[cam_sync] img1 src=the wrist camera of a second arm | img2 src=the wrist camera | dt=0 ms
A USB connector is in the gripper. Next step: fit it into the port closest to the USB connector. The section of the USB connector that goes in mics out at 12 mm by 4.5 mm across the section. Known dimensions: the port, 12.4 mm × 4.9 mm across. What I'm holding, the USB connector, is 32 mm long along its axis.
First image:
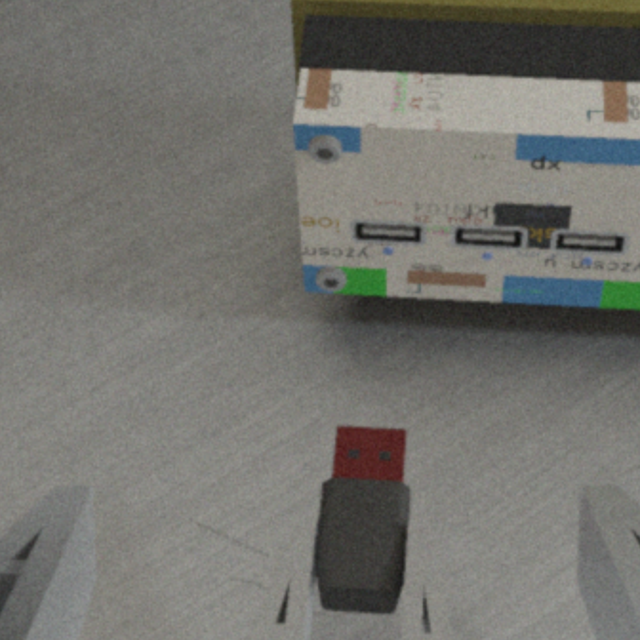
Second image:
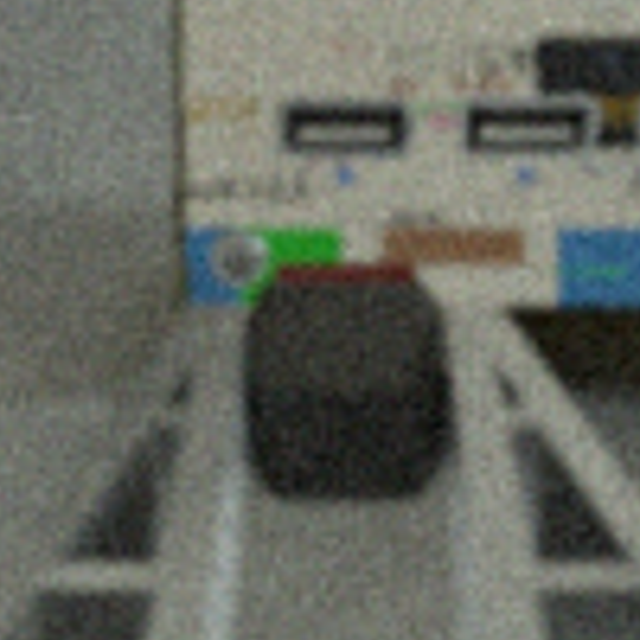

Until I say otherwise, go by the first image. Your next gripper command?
It's lined up and straight, so guide it straight in.
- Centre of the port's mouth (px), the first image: (388, 232)
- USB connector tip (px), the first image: (371, 433)
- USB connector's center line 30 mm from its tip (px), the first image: (358, 591)
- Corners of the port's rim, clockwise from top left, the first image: (355, 222), (421, 225), (421, 242), (355, 239)
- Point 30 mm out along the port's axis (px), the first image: (377, 362)
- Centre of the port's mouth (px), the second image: (345, 127)
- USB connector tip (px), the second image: (345, 285)
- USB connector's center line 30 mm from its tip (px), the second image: (345, 437)
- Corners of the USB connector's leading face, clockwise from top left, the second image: (274, 260), (417, 260), (416, 310), (274, 310)
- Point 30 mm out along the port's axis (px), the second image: (344, 225)
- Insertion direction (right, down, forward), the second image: [0.00, -0.27, 0.96]
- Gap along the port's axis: 44.8 mm
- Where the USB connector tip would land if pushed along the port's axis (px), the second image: (346, 128)
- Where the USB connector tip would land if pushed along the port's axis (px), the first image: (389, 232)
